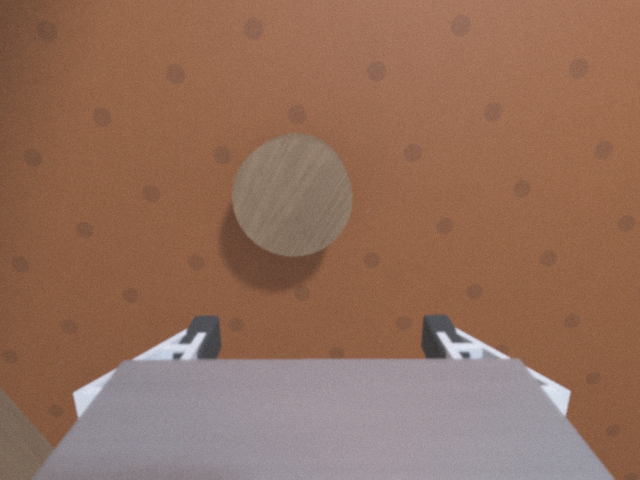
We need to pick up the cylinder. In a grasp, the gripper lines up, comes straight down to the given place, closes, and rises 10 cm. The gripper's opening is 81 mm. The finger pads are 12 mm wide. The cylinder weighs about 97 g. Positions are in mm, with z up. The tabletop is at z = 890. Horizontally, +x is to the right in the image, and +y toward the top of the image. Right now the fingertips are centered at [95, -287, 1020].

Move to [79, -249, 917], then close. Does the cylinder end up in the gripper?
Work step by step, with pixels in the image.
Open fingertips: [227, 191] and [360, 190]
Their height above the table: 27 mm
Way in: clear.
The fingers overlap it by 17 mm from their tips.
Width at the pads: 68 mm
Once gripped, the pads press on it head-on.
Weight: about 97 g
Center of mass: [294, 192], 2 mm horizontally from the middle of where it's gripped
The pads can hold that.
Answer: Yes
